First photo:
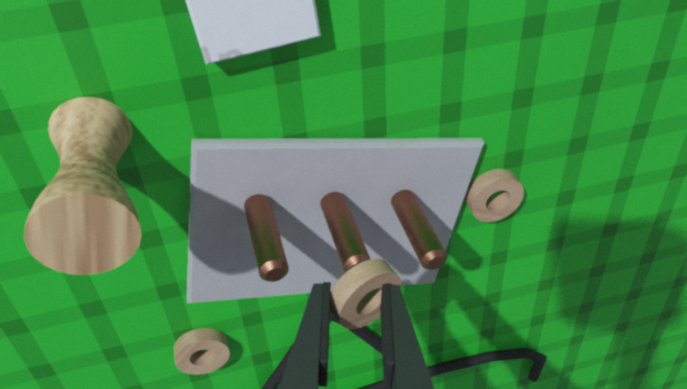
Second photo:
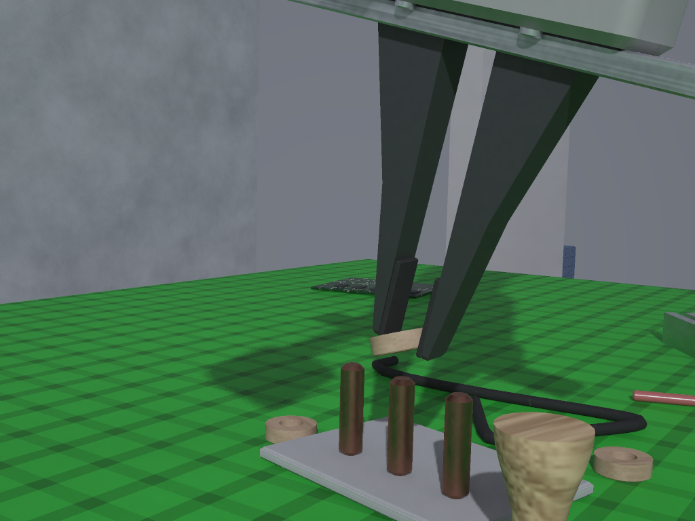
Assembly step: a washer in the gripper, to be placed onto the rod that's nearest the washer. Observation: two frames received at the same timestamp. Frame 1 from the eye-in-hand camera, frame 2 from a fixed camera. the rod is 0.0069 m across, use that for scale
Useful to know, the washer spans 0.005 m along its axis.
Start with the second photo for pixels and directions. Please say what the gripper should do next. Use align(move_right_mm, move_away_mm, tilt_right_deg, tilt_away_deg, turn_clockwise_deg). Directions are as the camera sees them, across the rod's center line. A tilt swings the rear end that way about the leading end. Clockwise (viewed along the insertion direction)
align(-0.1, 4.4, 12, -13, 0)
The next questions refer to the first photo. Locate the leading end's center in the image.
(358, 286)
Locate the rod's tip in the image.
(359, 268)
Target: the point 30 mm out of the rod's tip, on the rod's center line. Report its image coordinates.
(400, 374)
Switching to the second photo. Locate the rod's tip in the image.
(402, 378)
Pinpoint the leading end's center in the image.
(403, 351)
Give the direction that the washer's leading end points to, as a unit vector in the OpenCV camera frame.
[0.18, 0.97, -0.14]
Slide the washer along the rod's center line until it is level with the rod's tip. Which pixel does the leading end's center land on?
(402, 382)
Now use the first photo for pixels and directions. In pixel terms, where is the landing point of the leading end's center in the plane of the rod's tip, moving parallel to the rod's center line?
(348, 260)
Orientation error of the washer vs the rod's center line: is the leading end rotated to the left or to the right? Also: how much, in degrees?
16° left
